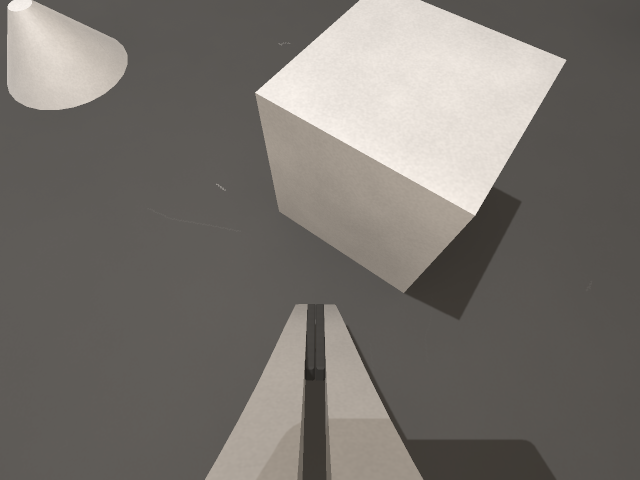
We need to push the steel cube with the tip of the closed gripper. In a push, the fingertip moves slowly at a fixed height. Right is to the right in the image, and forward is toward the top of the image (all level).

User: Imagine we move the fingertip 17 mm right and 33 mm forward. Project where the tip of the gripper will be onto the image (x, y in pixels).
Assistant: (364, 213)

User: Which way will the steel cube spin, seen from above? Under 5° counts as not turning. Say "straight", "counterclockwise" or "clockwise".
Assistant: straight

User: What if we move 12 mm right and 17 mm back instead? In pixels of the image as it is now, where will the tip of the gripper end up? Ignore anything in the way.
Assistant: (359, 368)

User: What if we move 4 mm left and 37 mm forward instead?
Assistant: (306, 202)

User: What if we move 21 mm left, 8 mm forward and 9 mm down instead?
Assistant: (253, 291)
